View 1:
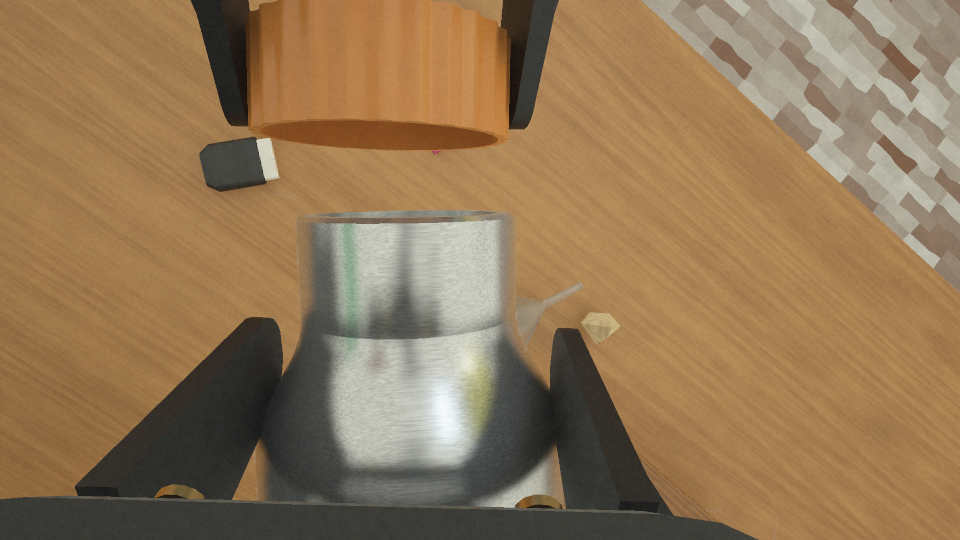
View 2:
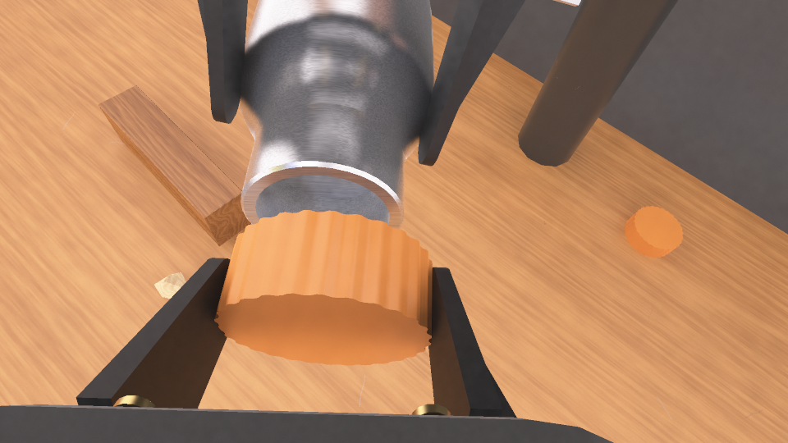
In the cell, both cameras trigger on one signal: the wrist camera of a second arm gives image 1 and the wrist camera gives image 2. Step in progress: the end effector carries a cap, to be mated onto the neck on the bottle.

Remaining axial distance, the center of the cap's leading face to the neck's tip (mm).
14 mm
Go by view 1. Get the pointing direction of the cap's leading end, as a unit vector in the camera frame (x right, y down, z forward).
[-0.02, 0.99, 0.11]
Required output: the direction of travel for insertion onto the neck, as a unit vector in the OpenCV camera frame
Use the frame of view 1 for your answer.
[0.01, 0.99, 0.14]
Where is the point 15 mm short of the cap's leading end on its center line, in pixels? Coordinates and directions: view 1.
[383, 54]
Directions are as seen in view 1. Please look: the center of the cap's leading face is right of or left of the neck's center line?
Left
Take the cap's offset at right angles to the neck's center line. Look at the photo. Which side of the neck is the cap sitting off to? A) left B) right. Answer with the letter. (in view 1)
A
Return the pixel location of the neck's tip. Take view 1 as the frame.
[408, 213]
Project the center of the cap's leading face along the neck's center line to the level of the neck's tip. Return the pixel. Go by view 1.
[386, 213]
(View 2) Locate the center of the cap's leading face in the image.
[334, 264]
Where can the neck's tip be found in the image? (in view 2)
[323, 216]
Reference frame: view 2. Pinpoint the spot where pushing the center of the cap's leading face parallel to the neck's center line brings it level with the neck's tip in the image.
[339, 215]
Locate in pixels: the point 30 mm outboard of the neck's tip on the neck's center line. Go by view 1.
[403, 50]
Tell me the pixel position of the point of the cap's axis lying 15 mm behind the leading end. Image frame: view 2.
[326, 324]
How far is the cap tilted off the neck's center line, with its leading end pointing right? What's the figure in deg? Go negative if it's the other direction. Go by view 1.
-2
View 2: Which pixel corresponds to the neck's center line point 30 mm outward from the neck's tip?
[309, 329]
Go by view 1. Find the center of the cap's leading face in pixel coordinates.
[383, 138]
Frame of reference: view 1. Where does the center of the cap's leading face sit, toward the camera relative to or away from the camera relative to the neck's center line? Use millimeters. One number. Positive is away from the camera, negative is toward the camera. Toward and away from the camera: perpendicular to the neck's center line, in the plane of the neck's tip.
-1
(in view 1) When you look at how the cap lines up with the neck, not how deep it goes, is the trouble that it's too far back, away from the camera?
No
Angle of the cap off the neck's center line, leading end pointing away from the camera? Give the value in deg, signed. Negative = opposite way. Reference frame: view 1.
-1
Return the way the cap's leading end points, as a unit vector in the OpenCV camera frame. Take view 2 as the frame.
[0.05, -0.84, 0.54]
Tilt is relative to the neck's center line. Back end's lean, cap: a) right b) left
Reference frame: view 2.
b
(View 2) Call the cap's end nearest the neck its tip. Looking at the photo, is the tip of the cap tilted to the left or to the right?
To the right.
